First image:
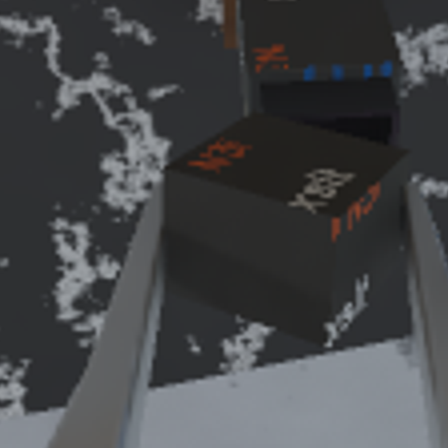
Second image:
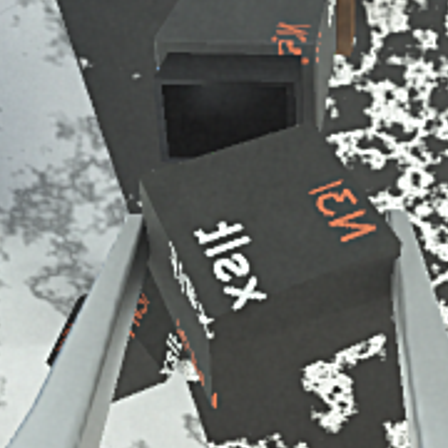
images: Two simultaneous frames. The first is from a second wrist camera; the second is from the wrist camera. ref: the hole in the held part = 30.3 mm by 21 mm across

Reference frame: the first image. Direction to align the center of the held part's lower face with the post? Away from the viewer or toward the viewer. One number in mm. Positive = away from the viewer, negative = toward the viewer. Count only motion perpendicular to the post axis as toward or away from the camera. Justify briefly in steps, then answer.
The first image: leading end at (325, 187), post at (331, 150)
The second image: leading end at (229, 192), post at (226, 123)
Let g be the gap along the axis, d the offset away from the first image's camera, and s the offset to the right in the first image
s ≈ -2.7 mm
In the first image it looks 6.6 mm out along the axis: 0.62 g + 0.79 d + 0.01 s = 6.6
In the second image it looks 11.9 mm out along the axis: 0.52 g - 0.73 d + 0.45 s = 11.9
Solving: g = 17.6 mm, d = -5.4 mm
So: 5.4

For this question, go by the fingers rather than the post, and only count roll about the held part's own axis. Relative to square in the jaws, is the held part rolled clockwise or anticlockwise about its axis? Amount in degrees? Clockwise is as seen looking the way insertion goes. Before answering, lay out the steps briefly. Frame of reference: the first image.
Across its leading end, its midline runs from (251, 166) to (404, 208)
Square in the fingers, that would run from (251, 171) to (405, 203)
So it's rolled about 4° clockwise
So: 4° clockwise

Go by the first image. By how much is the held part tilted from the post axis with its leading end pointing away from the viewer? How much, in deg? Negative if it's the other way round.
22

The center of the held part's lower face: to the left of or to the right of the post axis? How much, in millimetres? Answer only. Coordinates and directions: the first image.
2.7 mm left

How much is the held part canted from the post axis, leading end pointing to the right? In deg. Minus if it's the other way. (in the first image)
29

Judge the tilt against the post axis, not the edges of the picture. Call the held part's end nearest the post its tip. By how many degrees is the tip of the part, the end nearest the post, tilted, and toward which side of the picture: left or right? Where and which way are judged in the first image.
29° to the right

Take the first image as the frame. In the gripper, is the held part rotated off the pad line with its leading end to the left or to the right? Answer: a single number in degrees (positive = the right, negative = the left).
27
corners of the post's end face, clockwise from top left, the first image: (264, 117), (400, 109), (395, 182), (265, 190)
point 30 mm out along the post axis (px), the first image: (351, 247)
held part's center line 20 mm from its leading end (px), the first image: (277, 227)
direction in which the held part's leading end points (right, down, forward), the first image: [0.45, -0.31, 0.84]
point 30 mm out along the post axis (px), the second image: (193, 207)
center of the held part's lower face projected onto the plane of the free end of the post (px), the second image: (244, 144)
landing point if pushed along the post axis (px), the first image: (315, 133)
